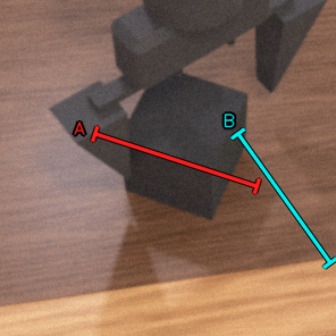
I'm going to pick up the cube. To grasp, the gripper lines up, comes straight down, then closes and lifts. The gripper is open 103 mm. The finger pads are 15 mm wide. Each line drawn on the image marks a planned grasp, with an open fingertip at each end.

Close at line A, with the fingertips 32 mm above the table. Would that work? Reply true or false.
true
